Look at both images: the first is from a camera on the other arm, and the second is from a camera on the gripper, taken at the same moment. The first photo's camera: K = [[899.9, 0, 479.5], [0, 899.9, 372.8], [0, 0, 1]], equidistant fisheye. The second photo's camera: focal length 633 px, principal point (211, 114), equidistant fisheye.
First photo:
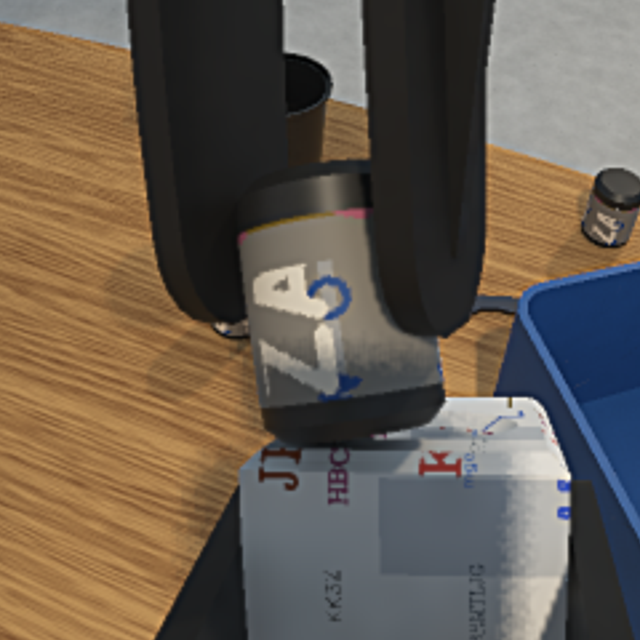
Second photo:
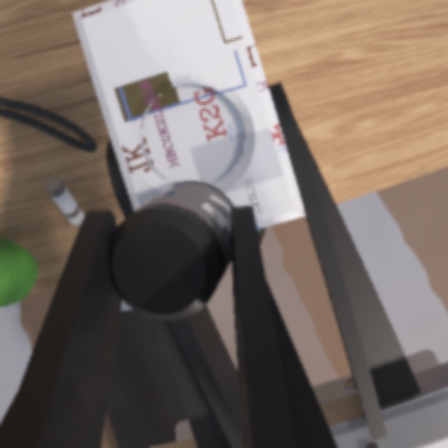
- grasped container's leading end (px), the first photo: (357, 432)
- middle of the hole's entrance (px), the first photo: (415, 423)
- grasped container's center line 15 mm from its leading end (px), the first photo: (338, 298)
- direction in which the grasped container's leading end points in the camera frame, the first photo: [0.14, 0.99, 0.03]
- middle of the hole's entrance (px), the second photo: (191, 138)
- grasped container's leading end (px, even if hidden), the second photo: (194, 226)
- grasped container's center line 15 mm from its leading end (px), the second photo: (177, 246)
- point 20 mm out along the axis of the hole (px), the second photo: (183, 153)
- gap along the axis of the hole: 1 mm
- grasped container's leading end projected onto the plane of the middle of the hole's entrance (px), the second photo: (195, 224)
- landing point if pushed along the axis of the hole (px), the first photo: (357, 444)
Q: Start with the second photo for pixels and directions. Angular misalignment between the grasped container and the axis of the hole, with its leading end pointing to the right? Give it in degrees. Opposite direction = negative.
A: 8.8
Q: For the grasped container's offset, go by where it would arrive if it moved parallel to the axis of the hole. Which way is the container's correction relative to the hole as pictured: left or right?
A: Left
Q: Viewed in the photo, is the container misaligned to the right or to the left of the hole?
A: Right
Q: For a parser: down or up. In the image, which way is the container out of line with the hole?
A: down
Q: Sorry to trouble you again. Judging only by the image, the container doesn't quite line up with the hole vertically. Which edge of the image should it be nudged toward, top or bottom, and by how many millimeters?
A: Top, 19 mm
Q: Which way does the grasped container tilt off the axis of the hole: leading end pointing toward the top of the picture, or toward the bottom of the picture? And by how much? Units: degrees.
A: 0.3° down
